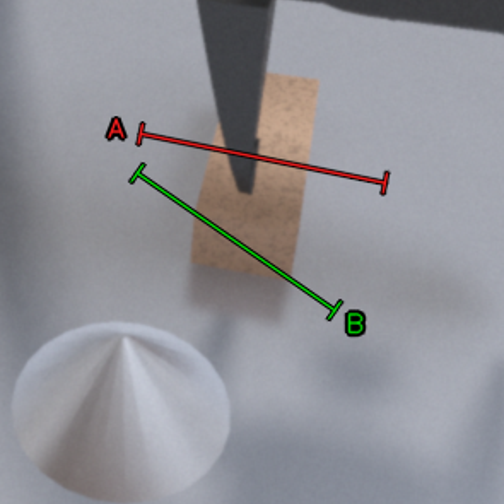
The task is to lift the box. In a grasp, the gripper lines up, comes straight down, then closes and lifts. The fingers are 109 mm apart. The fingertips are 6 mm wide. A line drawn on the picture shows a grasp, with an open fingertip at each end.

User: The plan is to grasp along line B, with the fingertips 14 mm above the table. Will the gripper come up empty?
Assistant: Yes
